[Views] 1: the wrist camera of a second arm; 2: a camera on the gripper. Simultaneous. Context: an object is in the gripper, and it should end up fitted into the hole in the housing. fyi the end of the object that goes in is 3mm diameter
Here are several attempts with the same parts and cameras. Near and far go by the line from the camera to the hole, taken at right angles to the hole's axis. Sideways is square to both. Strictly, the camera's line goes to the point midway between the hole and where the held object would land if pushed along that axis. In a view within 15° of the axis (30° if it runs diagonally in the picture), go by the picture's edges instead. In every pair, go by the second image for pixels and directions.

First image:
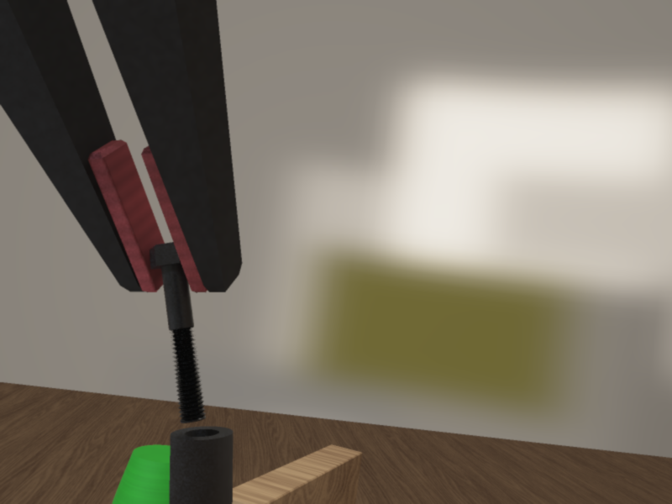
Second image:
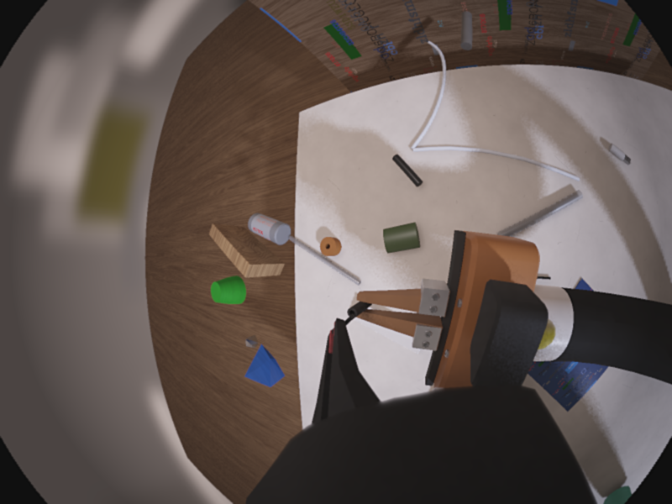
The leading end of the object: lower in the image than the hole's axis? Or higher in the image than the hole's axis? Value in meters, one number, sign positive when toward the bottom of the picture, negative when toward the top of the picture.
0.002

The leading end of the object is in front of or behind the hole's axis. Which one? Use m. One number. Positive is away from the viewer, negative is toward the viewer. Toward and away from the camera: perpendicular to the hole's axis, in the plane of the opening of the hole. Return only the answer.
-0.001
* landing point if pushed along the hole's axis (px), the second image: (354, 314)

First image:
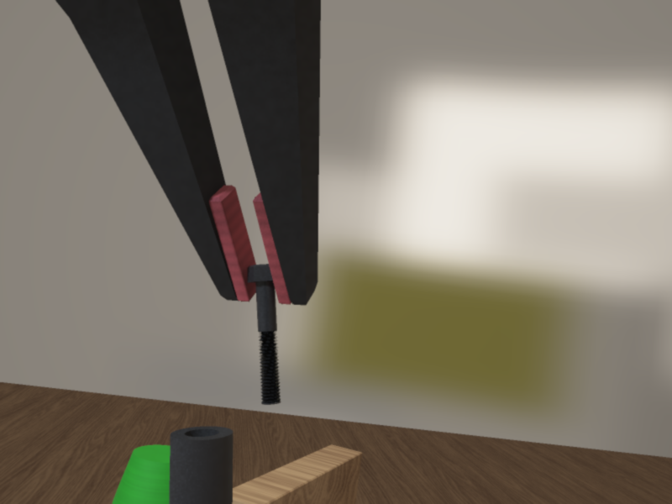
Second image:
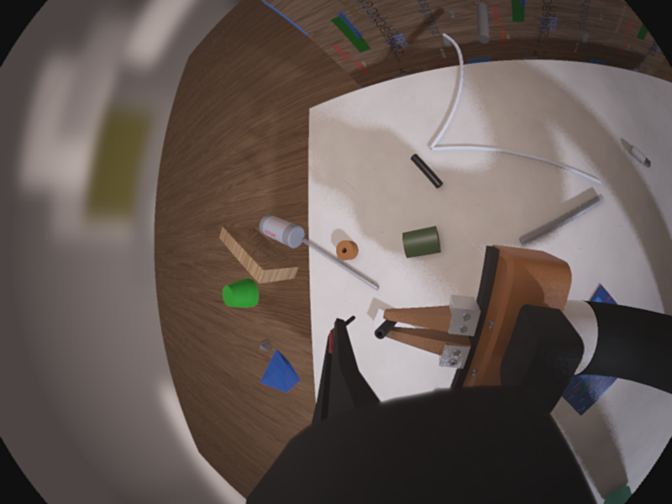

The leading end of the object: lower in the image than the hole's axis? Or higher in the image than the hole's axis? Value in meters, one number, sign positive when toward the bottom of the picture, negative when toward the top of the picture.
-0.018

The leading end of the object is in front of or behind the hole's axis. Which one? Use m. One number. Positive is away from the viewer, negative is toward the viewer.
0.006
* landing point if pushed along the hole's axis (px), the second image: (354, 317)

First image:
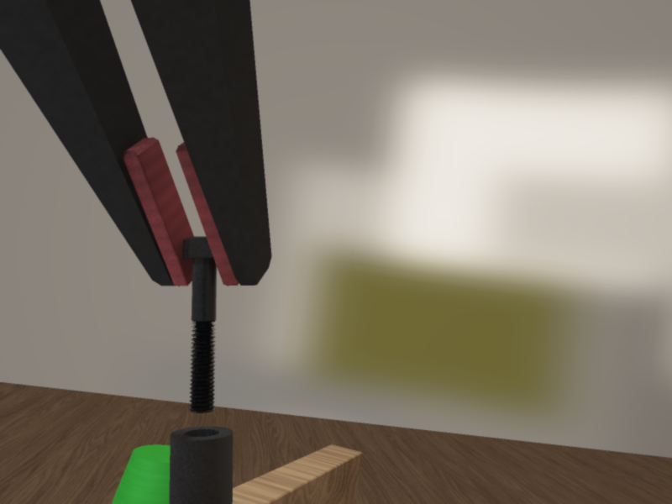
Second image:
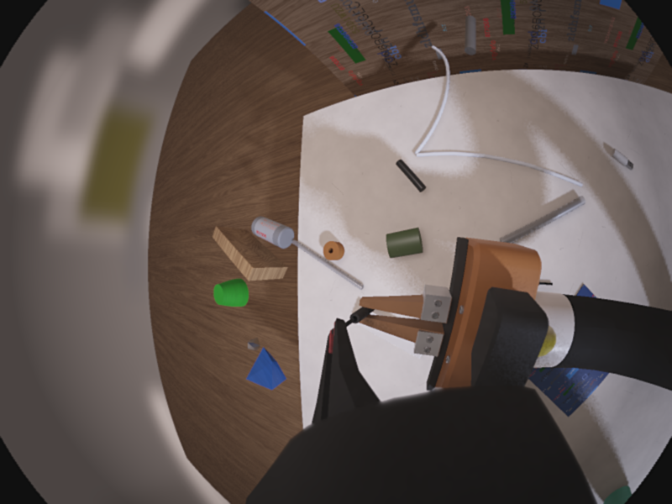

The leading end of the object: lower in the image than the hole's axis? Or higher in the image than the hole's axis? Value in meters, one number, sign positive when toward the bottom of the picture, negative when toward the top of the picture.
0.000

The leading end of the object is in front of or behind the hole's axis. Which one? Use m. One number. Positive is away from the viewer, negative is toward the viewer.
0.000
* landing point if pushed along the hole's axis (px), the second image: (354, 318)

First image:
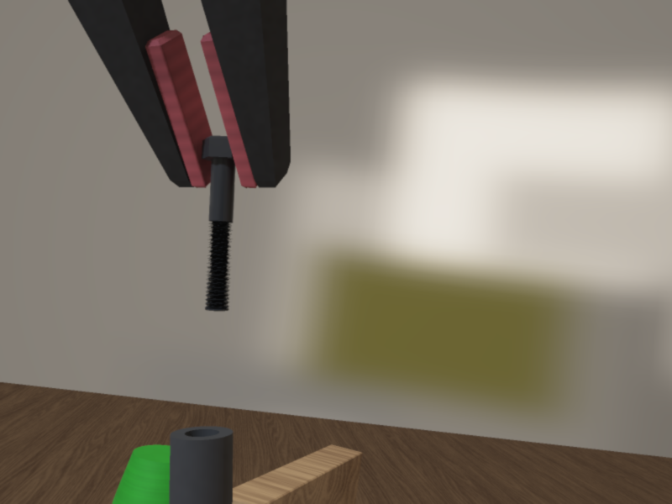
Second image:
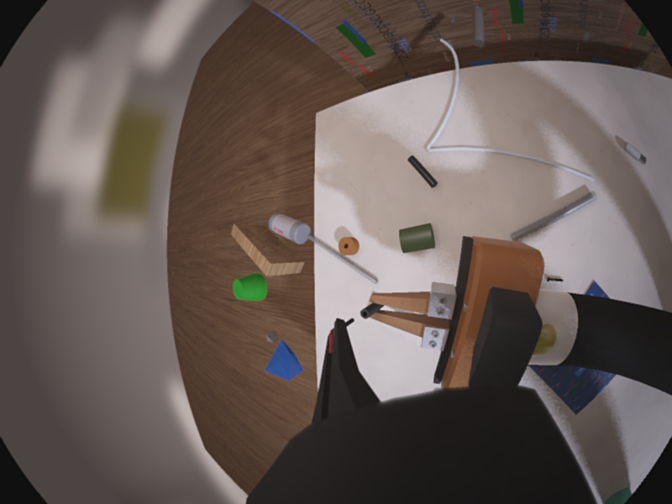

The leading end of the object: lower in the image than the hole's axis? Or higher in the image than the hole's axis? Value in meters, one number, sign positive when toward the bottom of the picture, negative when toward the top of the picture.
-0.001

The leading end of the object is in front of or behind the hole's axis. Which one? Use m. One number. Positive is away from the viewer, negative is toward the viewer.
-0.001
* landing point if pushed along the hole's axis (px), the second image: (364, 312)
